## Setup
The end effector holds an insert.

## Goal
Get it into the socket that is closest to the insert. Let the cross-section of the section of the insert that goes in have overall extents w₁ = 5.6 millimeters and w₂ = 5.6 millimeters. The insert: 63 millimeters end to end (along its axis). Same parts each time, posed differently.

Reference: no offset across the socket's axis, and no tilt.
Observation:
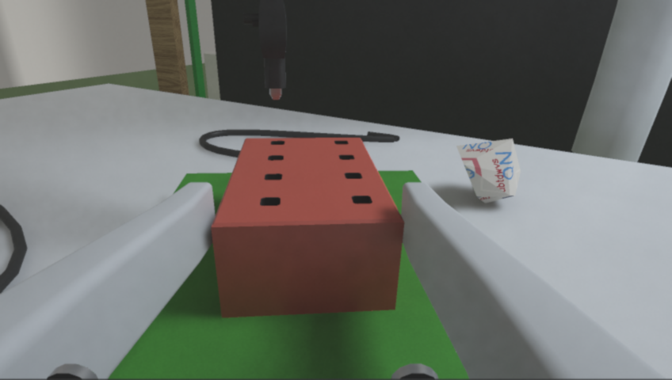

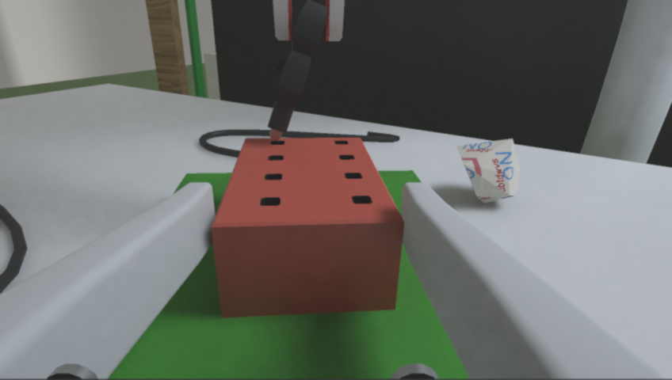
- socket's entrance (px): (277, 142)
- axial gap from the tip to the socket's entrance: 1.9 mm

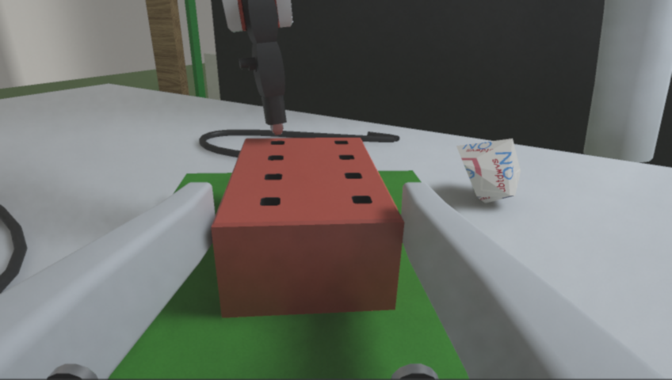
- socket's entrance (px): (277, 142)
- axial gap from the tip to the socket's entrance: 3.8 mm

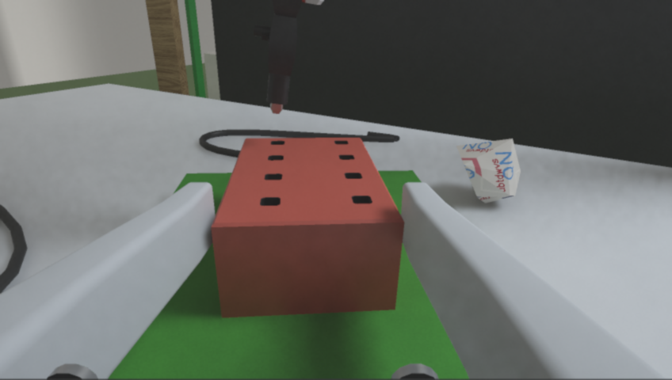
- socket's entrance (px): (277, 142)
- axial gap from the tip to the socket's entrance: 15.6 mm

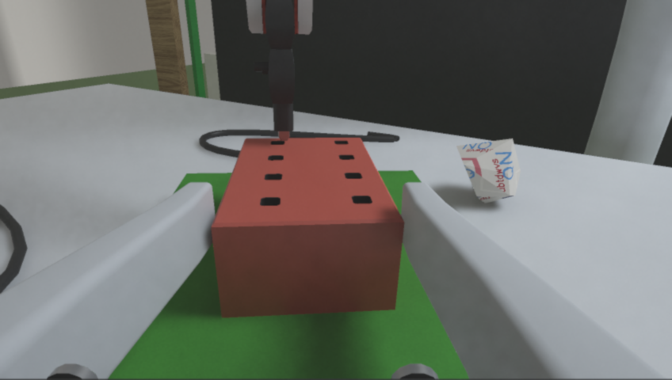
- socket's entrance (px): (277, 142)
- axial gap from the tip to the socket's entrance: 1.6 mm

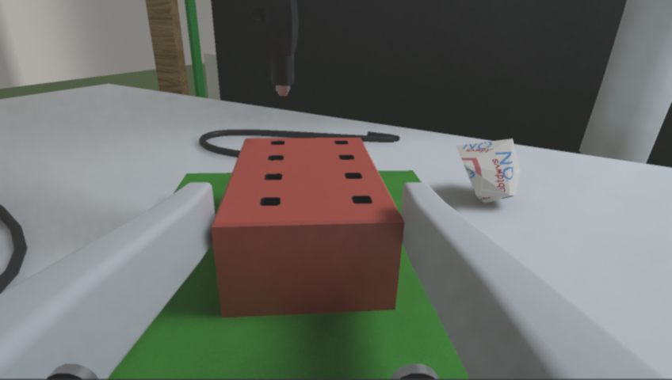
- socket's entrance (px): (277, 142)
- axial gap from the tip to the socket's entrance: 23.1 mm
